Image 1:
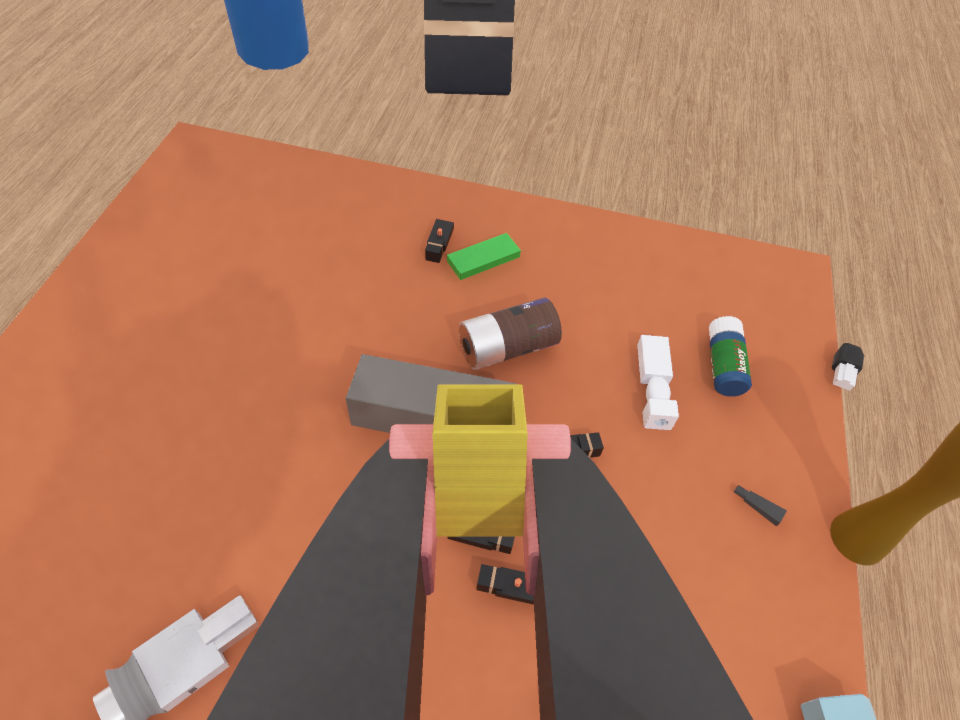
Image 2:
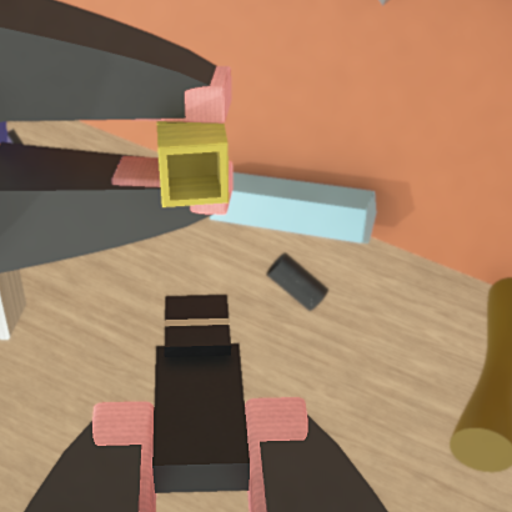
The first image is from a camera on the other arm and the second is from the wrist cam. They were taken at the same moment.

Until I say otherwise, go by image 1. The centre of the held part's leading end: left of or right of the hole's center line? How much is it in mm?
Left, 1.5 mm
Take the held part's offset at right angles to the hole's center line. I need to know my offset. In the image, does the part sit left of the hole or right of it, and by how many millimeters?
Left of it, 1.5 mm
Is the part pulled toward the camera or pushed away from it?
pulled
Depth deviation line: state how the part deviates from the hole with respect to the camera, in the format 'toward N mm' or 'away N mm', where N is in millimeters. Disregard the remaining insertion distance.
toward 2.5 mm
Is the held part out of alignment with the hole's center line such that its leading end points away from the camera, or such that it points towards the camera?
Away
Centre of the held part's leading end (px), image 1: [469, 87]
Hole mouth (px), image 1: [479, 405]
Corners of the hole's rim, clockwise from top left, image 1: [447, 388], [512, 388], [515, 425], [444, 425]
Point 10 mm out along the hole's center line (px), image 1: [479, 356]
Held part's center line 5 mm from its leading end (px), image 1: [469, 47]
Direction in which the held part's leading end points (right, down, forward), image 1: [-0.02, 0.86, 0.51]
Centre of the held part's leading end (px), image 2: [196, 317]
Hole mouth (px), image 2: [194, 176]
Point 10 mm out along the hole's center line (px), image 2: [196, 199]
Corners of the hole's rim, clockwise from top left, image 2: [166, 154], [219, 151], [221, 197], [169, 200]
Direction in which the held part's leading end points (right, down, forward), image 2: [-0.01, -0.64, 0.77]
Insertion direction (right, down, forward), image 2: [-0.05, -0.62, 0.79]
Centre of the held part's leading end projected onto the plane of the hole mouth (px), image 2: [183, 171]
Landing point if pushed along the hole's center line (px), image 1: [471, 413]
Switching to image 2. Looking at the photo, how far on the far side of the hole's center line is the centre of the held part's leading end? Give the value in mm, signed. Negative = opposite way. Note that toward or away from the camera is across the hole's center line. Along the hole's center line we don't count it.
-1.6
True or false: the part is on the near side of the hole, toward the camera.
True
